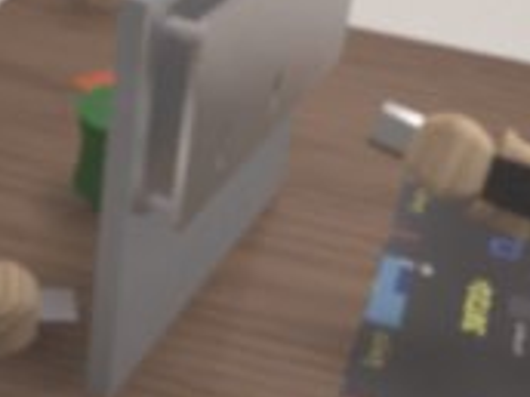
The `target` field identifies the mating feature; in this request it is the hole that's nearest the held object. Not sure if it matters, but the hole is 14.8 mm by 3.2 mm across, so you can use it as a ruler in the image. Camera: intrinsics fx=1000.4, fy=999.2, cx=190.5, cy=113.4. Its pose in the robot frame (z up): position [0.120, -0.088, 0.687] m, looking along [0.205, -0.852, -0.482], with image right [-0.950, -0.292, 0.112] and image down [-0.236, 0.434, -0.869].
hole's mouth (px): (275, 91)
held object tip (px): (375, 122)
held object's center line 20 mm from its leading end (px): (440, 152)
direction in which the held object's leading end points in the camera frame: [-0.88, -0.42, 0.21]
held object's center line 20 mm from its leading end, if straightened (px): (443, 144)
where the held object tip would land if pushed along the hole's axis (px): (279, 92)
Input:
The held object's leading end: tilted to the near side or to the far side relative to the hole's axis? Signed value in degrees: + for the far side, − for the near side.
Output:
-7
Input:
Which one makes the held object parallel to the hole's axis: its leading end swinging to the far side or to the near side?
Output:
far side
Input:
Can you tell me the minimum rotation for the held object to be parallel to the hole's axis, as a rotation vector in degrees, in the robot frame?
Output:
[1, 9, -3]
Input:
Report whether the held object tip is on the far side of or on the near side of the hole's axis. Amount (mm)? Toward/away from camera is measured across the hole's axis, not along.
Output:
Unclear from this view: probably between 1.0 mm to the far side and 16.0 mm to the far side. A closer look or another angle would help.
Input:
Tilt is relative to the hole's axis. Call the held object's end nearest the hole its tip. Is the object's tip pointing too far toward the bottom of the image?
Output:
No
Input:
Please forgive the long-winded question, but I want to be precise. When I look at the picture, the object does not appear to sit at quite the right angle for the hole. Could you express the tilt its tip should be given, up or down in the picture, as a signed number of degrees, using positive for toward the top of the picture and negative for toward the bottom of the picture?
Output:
-7°
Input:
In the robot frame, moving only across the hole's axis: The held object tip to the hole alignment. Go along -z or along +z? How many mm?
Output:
2.2 mm +z
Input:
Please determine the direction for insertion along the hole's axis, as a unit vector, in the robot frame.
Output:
[0.99, -0.16, 0.00]
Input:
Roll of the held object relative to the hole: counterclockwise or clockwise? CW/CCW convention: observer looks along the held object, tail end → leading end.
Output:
clockwise
